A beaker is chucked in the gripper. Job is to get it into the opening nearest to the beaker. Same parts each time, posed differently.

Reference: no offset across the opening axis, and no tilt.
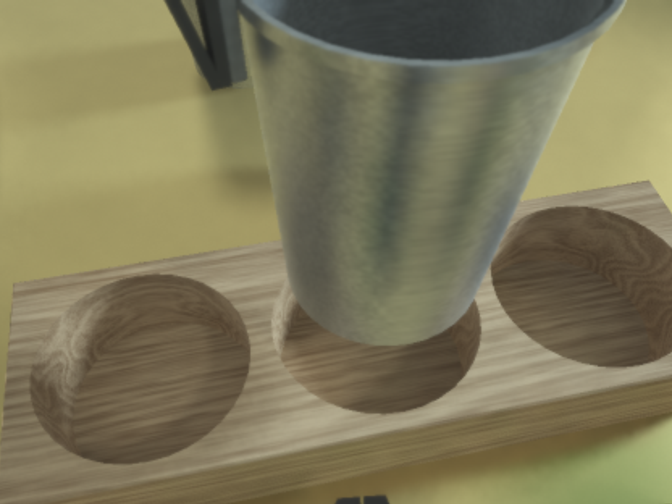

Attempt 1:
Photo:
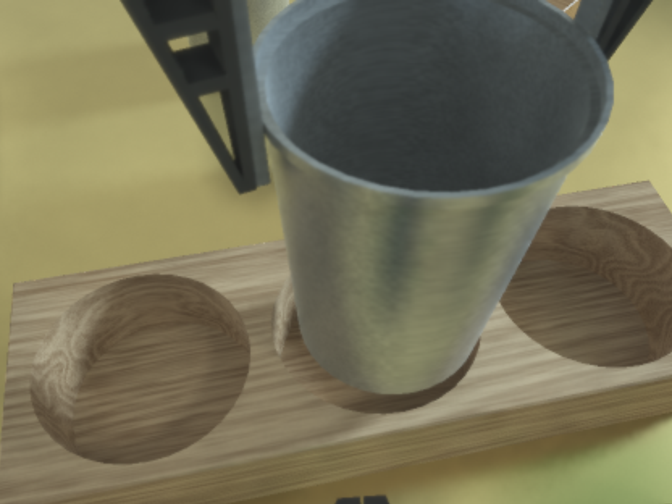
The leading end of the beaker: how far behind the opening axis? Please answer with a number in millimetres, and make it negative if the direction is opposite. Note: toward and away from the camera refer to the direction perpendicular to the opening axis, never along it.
-5

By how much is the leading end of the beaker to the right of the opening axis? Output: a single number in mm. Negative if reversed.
3

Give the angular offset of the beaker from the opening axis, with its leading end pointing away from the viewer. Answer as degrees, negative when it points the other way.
0.2
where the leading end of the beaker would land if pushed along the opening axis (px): (384, 335)

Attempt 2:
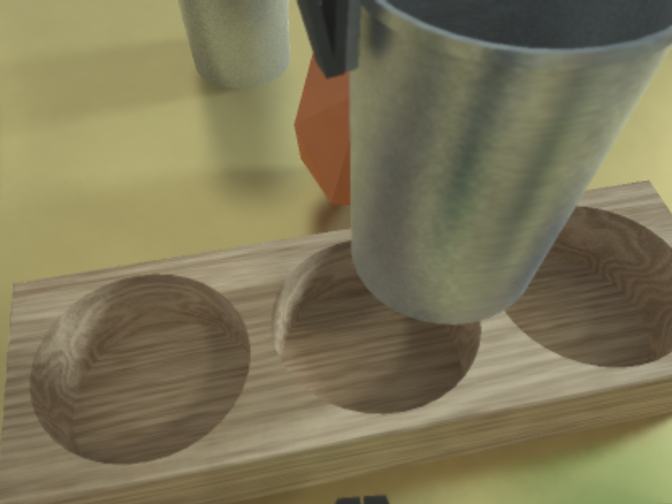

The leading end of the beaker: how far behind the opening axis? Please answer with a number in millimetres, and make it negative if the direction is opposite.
12

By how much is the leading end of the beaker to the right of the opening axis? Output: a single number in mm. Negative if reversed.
14

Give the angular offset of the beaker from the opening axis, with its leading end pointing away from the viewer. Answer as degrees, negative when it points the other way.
0.0
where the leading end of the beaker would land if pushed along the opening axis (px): (429, 295)

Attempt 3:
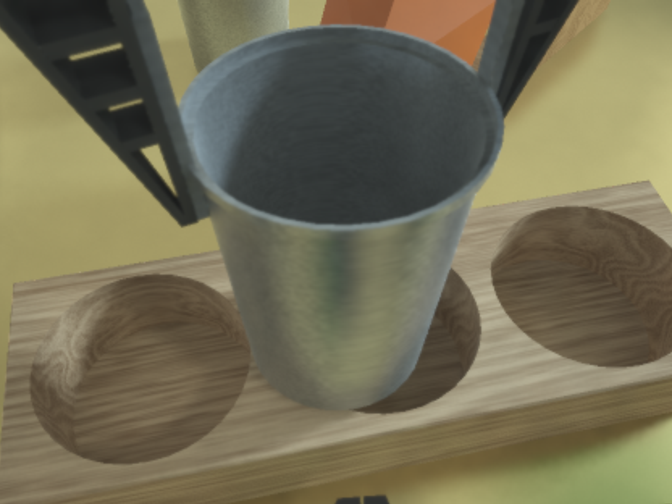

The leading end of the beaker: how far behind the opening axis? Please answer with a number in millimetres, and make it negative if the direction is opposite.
-7

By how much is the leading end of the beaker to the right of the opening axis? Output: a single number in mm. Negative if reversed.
-11

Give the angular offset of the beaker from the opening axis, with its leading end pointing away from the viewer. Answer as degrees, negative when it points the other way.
-2.2
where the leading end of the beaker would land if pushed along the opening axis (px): (336, 337)

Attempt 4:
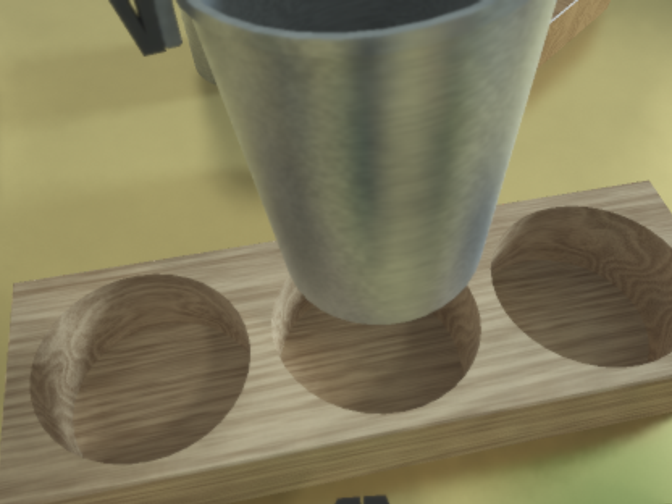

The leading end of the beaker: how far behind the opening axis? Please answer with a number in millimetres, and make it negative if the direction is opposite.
3

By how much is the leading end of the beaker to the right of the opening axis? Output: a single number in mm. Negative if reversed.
-1

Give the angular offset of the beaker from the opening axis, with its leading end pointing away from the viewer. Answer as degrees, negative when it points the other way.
4.0
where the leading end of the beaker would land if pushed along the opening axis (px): (373, 310)

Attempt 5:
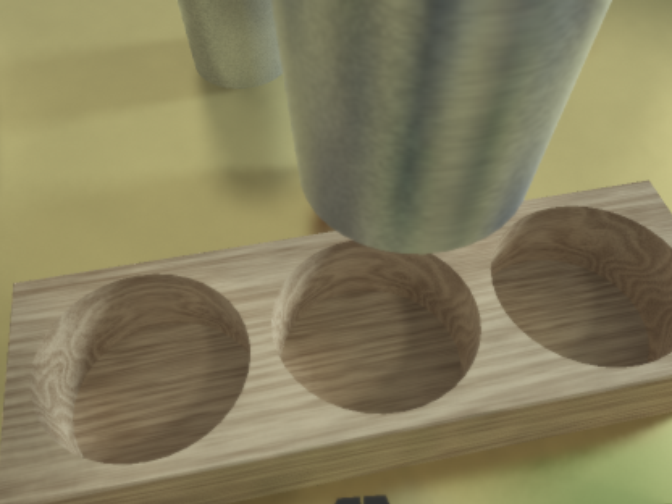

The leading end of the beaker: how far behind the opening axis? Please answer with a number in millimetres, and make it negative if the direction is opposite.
5

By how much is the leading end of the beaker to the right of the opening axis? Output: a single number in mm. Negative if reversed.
3

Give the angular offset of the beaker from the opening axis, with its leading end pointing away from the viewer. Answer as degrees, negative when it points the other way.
1.1
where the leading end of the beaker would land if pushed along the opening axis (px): (389, 304)

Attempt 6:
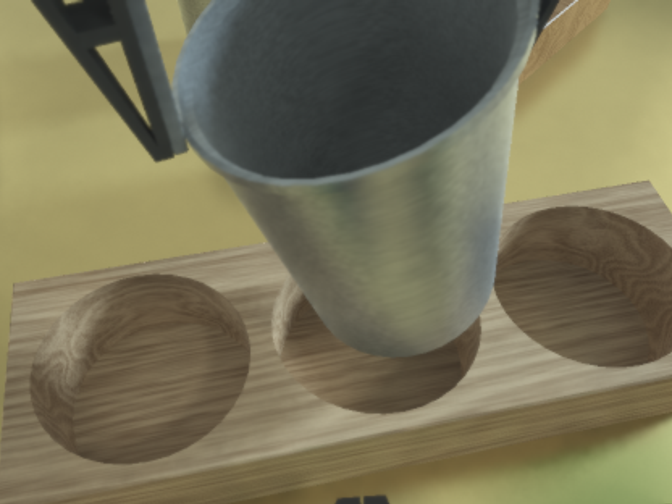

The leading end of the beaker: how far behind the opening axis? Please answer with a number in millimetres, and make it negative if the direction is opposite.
3

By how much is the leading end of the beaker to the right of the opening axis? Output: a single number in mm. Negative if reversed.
5

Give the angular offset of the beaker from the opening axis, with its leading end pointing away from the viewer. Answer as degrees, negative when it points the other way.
8.4
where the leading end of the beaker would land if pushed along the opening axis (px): (393, 311)

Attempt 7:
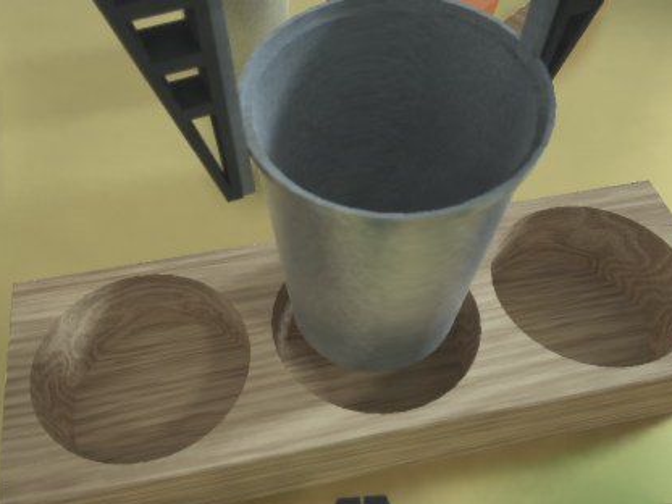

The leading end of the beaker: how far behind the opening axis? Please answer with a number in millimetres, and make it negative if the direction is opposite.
6

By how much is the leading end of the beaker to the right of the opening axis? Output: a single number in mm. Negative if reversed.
-1

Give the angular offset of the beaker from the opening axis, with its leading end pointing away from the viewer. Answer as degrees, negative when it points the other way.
4.4
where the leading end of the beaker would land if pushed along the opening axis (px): (372, 301)
